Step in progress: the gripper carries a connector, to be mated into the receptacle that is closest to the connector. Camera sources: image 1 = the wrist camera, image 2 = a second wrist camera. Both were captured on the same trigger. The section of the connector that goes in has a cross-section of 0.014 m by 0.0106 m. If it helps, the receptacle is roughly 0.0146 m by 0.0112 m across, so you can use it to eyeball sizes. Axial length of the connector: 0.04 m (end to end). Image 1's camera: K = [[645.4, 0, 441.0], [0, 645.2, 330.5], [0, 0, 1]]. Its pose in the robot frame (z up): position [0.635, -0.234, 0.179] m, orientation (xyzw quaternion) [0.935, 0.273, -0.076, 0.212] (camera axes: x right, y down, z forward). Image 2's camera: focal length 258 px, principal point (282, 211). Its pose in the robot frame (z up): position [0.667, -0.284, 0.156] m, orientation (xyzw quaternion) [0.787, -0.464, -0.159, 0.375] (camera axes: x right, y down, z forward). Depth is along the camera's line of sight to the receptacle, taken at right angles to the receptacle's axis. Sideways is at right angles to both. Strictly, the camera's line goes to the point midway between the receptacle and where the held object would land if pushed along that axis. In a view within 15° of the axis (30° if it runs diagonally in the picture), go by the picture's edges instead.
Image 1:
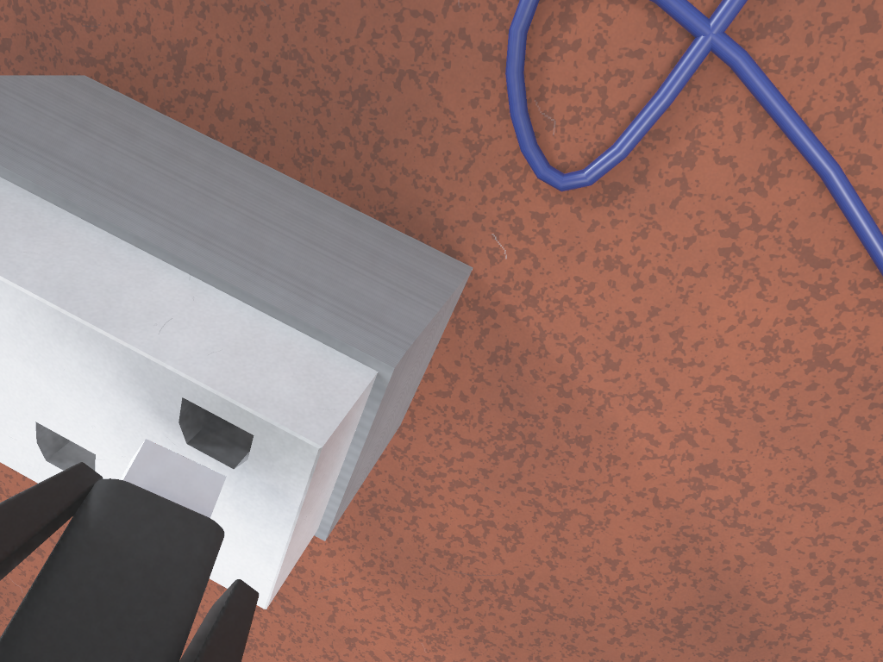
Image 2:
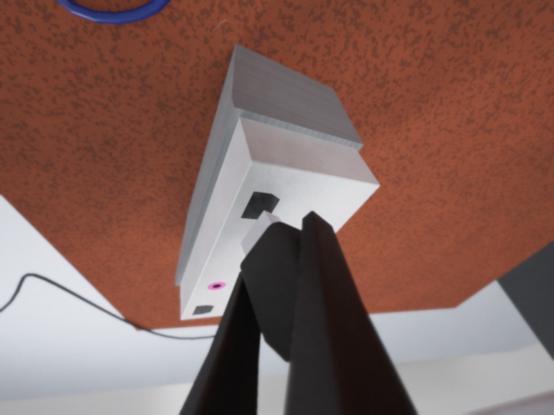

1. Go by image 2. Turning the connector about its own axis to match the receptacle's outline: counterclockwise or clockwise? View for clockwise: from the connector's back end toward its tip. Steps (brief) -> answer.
Across its tip, its midline runs from (252, 246) to (276, 215)
Matched to the receptacle, that would run from (258, 247) to (270, 214)
So it's rolled about 18° clockwise
So: counterclockwise

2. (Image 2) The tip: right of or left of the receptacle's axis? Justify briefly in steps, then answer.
Tip at (264, 231), receptacle at (261, 206)
Gap along the axis ≈ 11.1 mm
Pushed straight in, it lands at (258, 206)
Its miss has a component of 2.9 px left
Scale that way ≈ 2.76 px/mm
Offset = 2.9 / 2.76 = 1.1 mm
So: left

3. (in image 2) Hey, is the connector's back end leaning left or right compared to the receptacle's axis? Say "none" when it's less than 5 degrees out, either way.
right

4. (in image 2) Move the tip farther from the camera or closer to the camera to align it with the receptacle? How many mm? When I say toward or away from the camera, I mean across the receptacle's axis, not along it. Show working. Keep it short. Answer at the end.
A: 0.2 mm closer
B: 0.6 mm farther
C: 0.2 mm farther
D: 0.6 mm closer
Image 2: tip at (264, 231), receptacle at (261, 206)
Image 1: tip at (174, 473), receptacle at (213, 436)
Let g be the gap along the axis, d the offset away from image 2's camera, and s the offset to the right in image 2
s ≈ -1.0 mm
In image 2 it looks 8.2 mm out along the axis: 0.78 g + 0.63 d = 8.2
In image 1 it looks -0.4 mm across the axis (right is positive): -0.62 d + 0.79 s = -0.4
Solving: g = 11.0 mm, d = -0.6 mm
So: B

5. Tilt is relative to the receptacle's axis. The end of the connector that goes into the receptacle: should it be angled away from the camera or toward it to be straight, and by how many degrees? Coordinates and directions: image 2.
Toward the camera, 15°

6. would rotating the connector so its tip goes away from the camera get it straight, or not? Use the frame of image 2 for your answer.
no

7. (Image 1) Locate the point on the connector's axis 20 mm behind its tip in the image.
(121, 584)

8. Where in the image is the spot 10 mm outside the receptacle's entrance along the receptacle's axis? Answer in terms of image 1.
(177, 473)

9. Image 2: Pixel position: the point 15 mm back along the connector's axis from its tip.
(280, 262)

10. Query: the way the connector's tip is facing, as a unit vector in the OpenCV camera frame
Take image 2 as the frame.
[-0.36, -0.54, 0.76]

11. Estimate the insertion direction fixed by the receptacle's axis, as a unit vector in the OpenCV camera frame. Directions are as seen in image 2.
[-0.25, -0.76, 0.60]

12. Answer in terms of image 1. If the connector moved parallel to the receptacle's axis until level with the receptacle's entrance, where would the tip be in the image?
(215, 432)
